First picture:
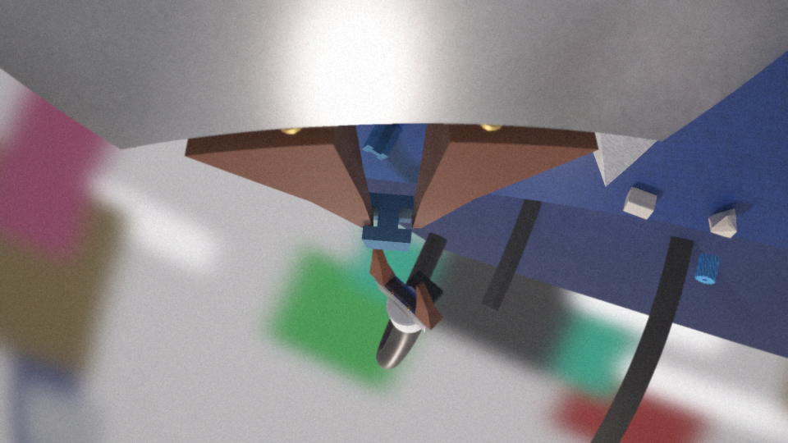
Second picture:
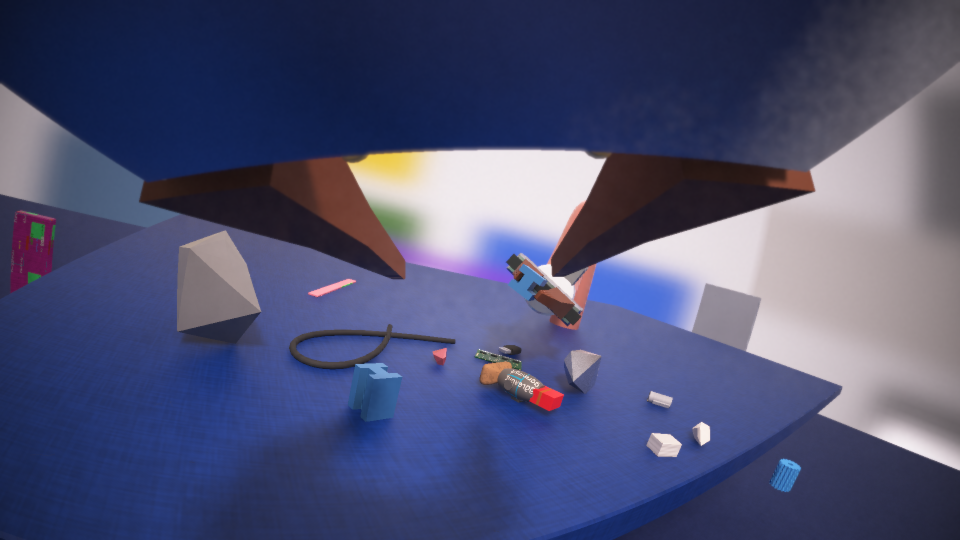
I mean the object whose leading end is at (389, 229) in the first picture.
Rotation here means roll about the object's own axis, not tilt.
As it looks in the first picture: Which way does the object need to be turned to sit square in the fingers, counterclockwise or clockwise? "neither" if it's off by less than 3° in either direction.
Counterclockwise
